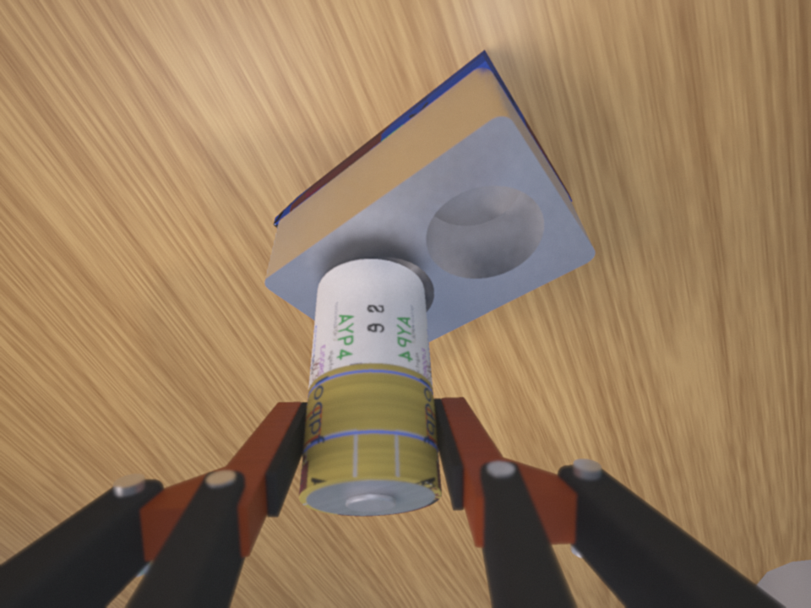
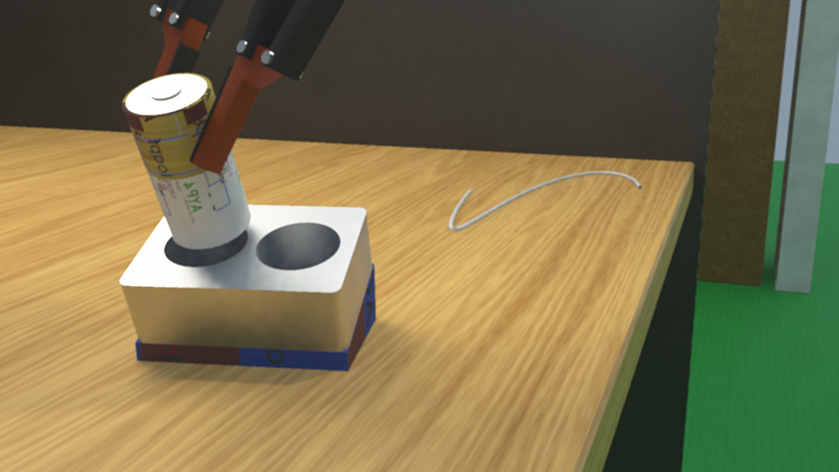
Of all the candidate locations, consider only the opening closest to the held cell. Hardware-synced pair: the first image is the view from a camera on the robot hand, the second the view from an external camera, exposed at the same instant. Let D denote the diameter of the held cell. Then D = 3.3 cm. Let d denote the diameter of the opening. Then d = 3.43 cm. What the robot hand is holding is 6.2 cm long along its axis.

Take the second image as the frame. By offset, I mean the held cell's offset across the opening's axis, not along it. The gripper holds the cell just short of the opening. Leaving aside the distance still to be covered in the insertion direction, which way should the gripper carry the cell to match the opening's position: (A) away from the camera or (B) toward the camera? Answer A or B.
B
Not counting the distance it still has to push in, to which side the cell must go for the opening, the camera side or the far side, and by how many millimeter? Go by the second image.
To the camera side, 5.4 mm.
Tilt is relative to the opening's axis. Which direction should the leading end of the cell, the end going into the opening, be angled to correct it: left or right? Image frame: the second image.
left
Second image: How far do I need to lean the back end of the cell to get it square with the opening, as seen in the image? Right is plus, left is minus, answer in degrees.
5°
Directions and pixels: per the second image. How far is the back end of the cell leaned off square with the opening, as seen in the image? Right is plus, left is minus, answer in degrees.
-5°
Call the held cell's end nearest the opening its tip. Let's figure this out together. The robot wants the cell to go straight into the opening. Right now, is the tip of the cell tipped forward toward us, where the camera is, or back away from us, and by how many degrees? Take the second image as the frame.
Back away from us, 3 degrees.
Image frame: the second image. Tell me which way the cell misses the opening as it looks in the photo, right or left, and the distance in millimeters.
Right, 3.9 millimeters
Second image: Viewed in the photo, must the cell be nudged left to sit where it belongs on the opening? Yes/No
Yes
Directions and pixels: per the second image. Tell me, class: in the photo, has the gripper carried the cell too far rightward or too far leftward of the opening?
It has carried it too far rightward.
